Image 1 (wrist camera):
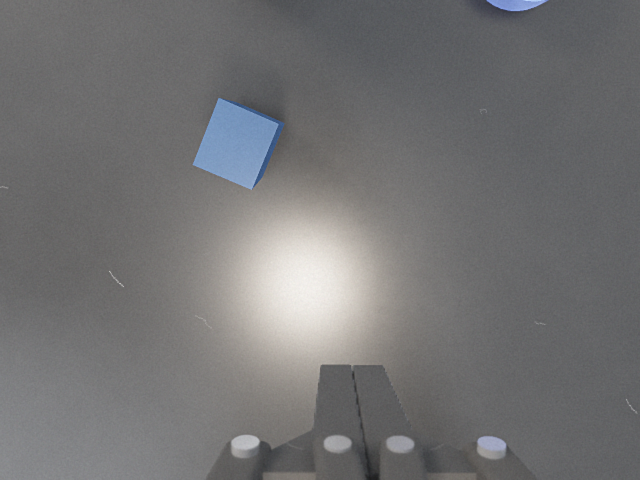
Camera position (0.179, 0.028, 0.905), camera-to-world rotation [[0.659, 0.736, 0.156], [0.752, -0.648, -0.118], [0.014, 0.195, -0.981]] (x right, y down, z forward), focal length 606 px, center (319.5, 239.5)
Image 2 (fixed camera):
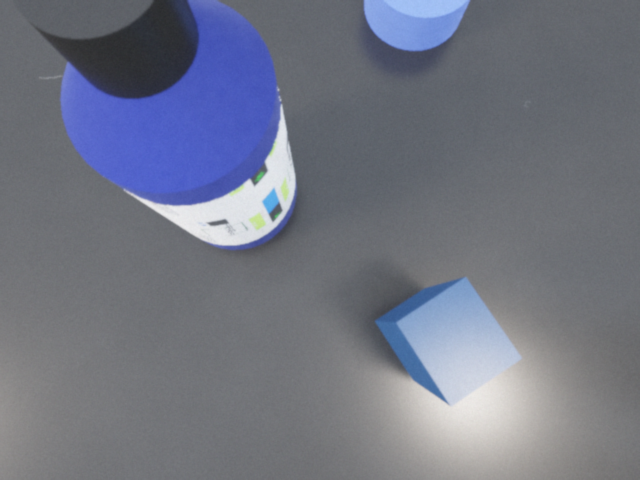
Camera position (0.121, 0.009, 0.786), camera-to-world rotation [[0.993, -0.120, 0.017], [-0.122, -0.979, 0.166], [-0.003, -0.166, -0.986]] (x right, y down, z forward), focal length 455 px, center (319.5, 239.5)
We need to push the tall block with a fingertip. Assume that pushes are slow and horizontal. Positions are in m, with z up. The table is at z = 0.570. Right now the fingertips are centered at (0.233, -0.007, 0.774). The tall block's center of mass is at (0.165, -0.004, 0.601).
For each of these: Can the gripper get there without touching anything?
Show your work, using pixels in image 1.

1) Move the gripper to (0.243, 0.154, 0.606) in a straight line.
Path of the gripper's tip: (351, 400) to (599, 45)
Height above the table: 0.204 m to 0.036 m
Nothing is in the way.
Answer: Yes.
